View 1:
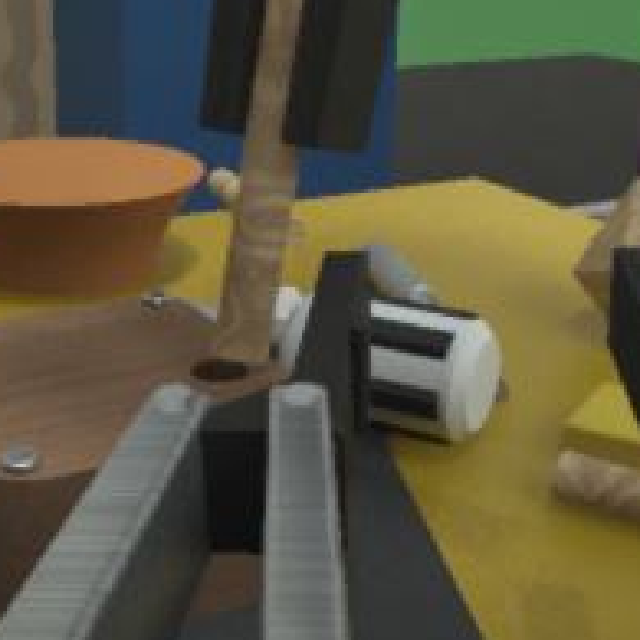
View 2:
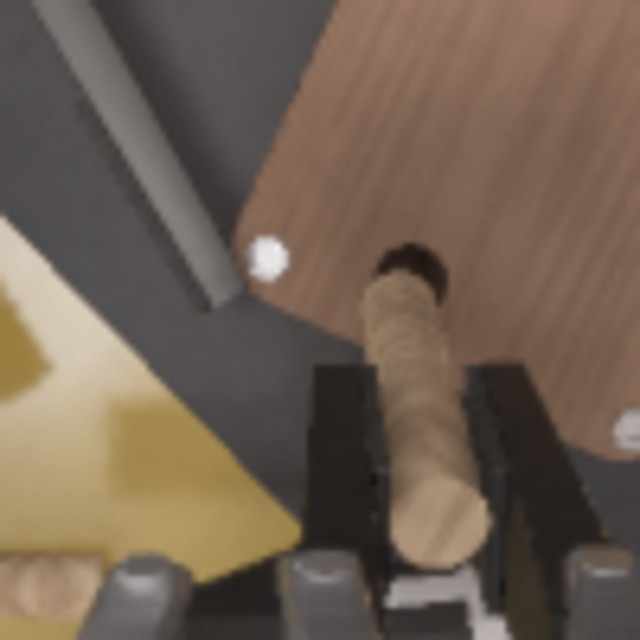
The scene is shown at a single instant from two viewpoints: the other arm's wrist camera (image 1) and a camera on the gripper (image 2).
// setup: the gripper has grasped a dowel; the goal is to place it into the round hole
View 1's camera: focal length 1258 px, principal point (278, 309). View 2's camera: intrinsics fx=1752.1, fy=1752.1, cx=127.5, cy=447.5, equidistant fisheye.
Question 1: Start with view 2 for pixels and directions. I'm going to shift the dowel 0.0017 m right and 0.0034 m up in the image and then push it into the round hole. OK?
No. Swing the dowel's rear end 13° up in the image, pivoting on its leading end. Then make that move, and guide it straight in.
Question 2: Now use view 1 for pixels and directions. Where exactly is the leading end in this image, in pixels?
(239, 356)
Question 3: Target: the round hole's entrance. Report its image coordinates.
(219, 370)
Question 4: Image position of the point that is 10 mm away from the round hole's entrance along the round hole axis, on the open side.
(220, 317)
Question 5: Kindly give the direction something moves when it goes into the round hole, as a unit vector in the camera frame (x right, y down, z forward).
[-0.03, 0.94, 0.34]
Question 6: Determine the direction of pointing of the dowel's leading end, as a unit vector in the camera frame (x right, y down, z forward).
[-0.16, 0.97, 0.17]
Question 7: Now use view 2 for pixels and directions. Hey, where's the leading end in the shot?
(398, 307)
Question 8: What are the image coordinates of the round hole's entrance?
(410, 281)
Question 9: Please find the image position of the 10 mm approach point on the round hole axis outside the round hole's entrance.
(417, 287)
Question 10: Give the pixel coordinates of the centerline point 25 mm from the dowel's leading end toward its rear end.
(411, 372)
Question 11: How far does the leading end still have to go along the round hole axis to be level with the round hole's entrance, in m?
0.0021 m
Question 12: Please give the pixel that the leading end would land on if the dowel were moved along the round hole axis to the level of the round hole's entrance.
(397, 305)
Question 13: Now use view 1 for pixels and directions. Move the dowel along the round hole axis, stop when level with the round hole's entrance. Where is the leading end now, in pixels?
(239, 367)
